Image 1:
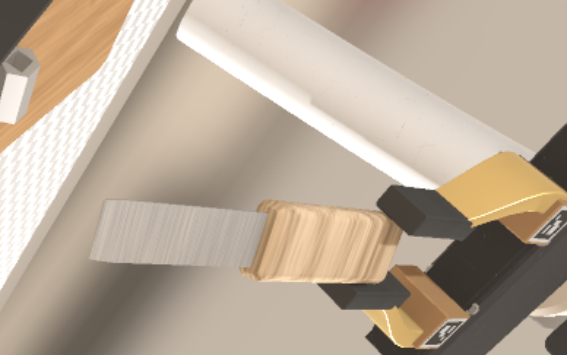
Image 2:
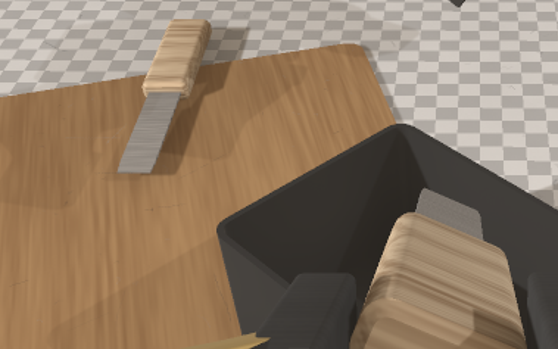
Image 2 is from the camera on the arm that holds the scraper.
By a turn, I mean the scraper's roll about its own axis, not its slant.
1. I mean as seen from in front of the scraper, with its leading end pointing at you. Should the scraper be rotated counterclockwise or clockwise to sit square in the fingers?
Clockwise
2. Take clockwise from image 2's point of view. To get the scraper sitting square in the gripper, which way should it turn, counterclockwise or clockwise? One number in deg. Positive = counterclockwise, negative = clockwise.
24
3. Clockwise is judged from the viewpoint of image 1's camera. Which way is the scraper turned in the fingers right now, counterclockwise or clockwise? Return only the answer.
Counterclockwise
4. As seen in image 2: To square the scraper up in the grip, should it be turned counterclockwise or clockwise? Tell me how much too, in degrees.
Counterclockwise, 24°
